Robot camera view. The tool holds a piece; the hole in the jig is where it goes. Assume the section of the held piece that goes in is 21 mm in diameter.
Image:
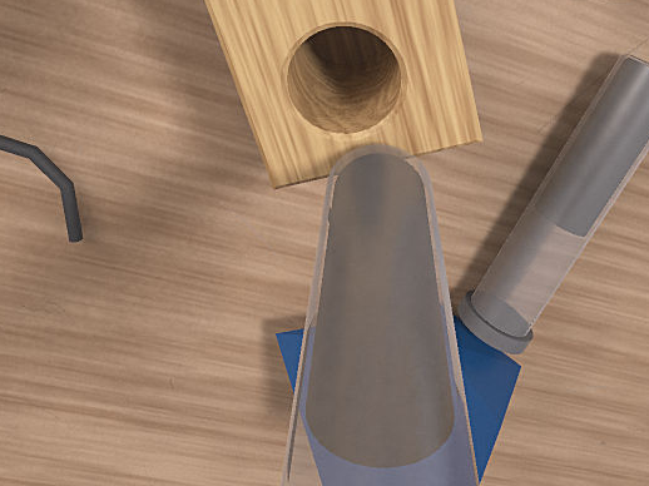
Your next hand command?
Move the piece 7 mm left and 22 mm to the near side. Then slide it straight in.

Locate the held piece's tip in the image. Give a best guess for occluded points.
(378, 189)

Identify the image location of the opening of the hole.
(343, 83)

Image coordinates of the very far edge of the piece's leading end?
(378, 229)

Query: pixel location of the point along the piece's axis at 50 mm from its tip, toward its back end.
(379, 384)

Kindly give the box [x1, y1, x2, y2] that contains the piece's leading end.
[332, 147, 426, 229]

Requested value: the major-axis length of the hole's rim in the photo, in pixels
115 px

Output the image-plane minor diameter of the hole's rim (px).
108 px

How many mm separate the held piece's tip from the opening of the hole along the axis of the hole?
1 mm

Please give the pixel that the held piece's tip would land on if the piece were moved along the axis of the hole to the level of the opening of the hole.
(378, 185)
